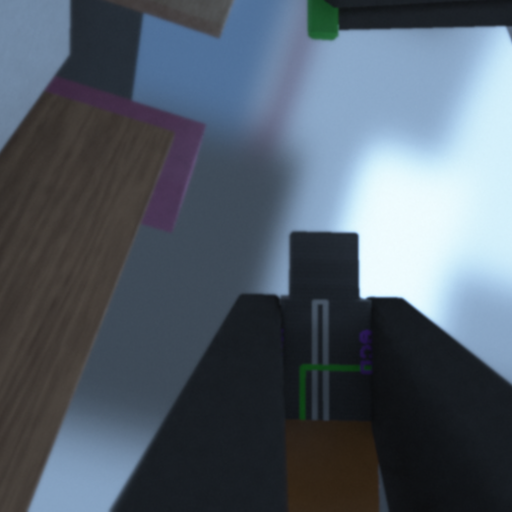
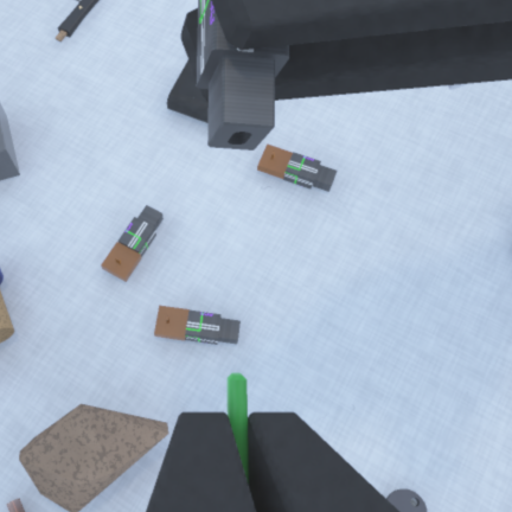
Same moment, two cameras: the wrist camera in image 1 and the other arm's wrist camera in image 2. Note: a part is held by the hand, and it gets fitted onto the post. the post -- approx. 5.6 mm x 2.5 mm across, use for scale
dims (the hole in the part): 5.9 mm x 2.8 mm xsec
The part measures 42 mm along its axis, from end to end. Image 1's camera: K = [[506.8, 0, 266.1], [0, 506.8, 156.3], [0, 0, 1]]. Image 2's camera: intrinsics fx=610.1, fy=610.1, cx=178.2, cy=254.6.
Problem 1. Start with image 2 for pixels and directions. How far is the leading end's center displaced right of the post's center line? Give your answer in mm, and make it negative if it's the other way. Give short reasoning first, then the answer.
Leading end at (239, 138), post at (236, 373)
Gap along the axis ≈ 34.1 mm
Pushed straight on, it lands at (242, 373)
Its miss has a component of 5.7 px right
Scale that way ≈ 7.19 px/mm
Offset = 5.7 / 7.19 = 0.8 mm
Answer: 0.8
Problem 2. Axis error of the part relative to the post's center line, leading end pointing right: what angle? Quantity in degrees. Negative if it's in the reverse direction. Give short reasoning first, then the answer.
Leading end at (239, 138)
10 mm back along its center line: (240, 74)
If it were straight, that would be at (238, 73)
The difference has a component of 1.5 px right
At about 6.72 px/mm, that's 1.5 / 6.72 = 0.2 mm
Its back end leans asin(0.2 / 10) = 1° that way, so its leading end points left
Answer: -1
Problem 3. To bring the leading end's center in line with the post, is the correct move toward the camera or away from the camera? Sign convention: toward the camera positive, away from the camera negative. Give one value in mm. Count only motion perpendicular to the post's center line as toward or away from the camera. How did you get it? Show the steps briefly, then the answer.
Image 2: leading end at (239, 138), post at (236, 373)
Image 1: leading end at (322, 232), post at (323, 38)
Let g be the gap along the axis, d the offset away from image 2's camera, and s the offset to the right in image 2
s ≈ 0.8 mm
In image 2 it looks 34.1 mm out along the axis: 1.0 g + 0.07 d = 34.1
In image 1 it looks -0.6 mm across the axis (right is positive): -0.94 d + 0.34 s = -0.6
Solving: g = 34.0 mm, d = 0.9 mm
Answer: 0.9
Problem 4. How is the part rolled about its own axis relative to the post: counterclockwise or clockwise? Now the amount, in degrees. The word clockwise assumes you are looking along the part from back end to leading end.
8° counterclockwise
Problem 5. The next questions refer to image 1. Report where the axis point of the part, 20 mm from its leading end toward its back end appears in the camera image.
(323, 363)
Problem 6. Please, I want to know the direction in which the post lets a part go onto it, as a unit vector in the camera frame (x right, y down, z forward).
[0.01, -0.98, 0.18]
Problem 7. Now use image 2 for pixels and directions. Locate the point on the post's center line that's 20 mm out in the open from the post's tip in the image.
(235, 231)
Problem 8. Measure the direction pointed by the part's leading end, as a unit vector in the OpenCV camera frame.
[-0.02, 0.99, -0.14]
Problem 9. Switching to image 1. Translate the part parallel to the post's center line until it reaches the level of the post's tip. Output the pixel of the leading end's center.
(319, 36)
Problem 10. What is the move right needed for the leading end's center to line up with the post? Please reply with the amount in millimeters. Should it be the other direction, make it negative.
0.6
